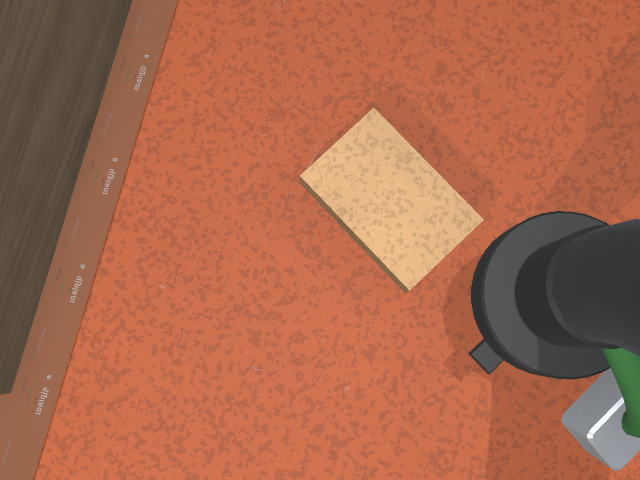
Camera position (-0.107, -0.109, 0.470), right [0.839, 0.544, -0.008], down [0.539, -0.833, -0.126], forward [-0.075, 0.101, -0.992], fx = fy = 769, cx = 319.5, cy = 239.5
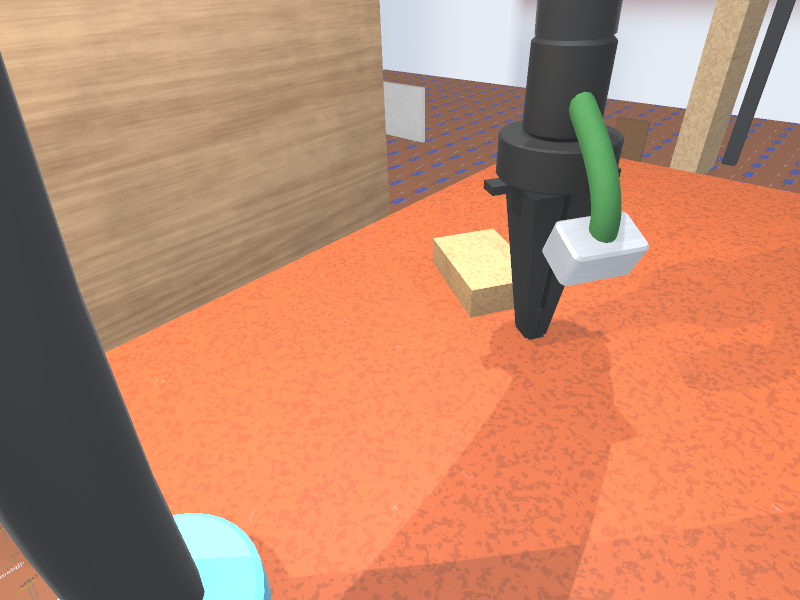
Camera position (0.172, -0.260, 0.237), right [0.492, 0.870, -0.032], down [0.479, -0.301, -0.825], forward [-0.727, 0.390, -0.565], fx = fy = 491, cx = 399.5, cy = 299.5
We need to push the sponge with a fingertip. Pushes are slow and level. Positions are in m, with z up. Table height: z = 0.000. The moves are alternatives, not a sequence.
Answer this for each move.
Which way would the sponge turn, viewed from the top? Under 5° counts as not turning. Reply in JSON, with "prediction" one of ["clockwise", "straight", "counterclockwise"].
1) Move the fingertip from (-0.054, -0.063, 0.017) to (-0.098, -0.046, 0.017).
{"prediction": "clockwise"}
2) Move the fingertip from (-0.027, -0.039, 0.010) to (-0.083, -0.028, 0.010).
{"prediction": "straight"}
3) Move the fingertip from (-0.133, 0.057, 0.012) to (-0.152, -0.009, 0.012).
{"prediction": "counterclockwise"}
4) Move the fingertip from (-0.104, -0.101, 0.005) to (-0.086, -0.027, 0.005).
{"prediction": "counterclockwise"}
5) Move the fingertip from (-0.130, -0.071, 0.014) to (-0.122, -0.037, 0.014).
{"prediction": "straight"}
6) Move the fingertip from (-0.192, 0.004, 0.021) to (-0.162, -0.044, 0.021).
{"prediction": "counterclockwise"}
